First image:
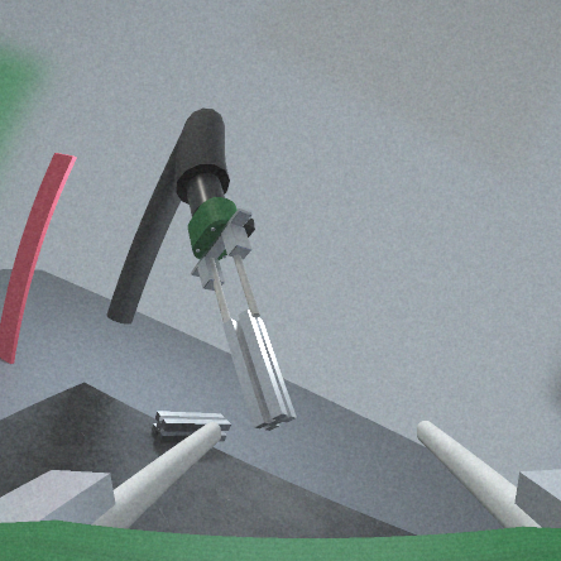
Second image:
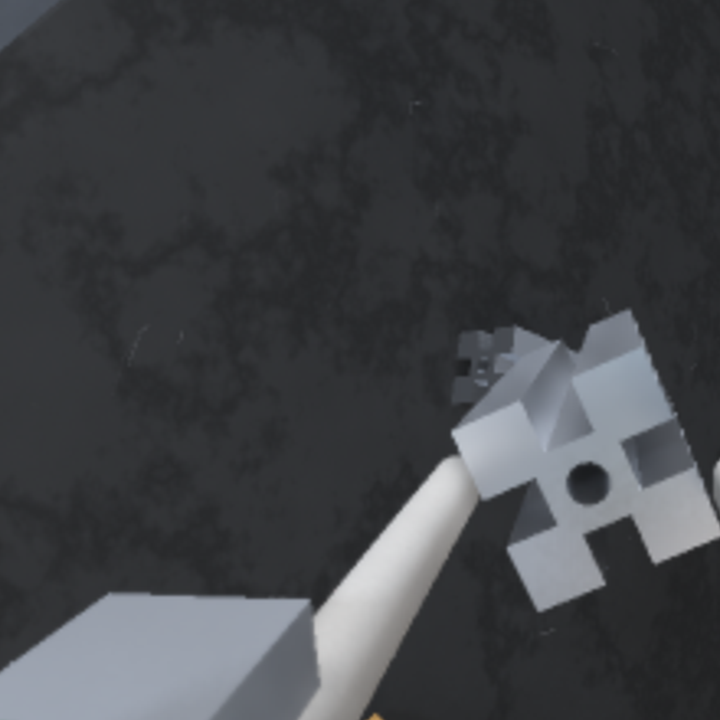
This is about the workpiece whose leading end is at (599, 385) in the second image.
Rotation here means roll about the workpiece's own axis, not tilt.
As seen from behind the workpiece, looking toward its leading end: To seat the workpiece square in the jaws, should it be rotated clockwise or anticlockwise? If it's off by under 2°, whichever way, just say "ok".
clockwise
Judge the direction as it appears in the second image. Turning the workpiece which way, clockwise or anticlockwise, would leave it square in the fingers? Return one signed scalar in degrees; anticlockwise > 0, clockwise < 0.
-23
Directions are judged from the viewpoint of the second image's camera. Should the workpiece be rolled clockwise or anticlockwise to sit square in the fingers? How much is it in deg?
23° clockwise
